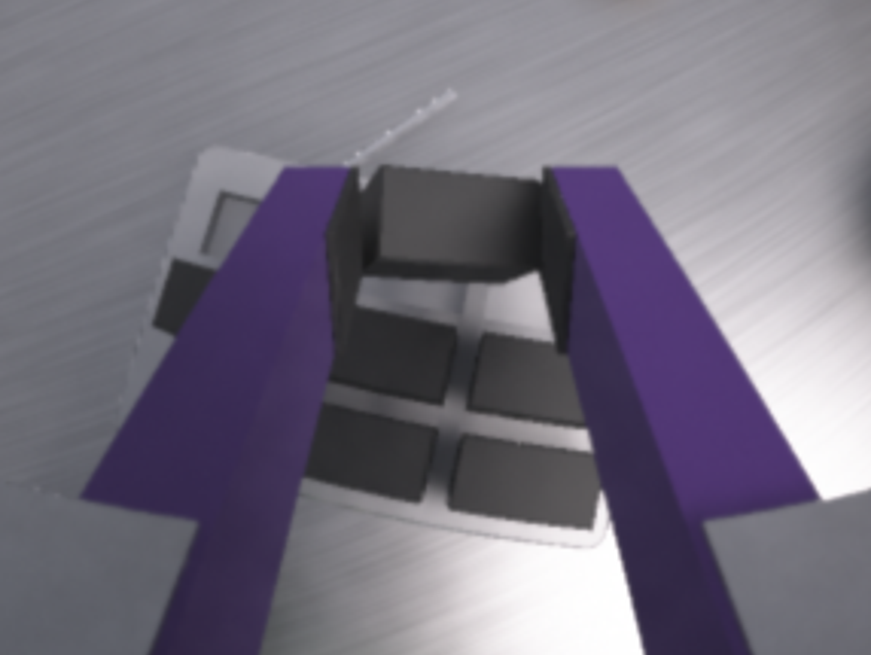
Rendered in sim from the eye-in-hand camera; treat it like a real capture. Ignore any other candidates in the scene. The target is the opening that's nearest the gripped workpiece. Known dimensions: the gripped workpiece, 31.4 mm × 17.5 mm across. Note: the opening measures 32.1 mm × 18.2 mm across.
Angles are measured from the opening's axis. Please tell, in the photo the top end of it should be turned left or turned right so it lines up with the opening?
left
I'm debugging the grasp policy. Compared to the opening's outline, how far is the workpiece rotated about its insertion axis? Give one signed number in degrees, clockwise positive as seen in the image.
-11°
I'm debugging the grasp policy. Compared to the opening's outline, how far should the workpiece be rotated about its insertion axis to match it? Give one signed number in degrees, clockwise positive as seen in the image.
11°
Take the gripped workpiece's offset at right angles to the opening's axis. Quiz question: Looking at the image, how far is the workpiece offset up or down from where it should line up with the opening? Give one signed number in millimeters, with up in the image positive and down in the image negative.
-1.3 mm
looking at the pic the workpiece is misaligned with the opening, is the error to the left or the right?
to the right
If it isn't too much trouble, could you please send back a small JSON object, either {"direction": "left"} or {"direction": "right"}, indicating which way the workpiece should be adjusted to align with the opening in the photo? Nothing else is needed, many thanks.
{"direction": "left"}
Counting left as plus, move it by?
7.1 mm
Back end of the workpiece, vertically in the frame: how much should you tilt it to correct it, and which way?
4°, up
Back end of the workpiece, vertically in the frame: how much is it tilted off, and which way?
4°, down
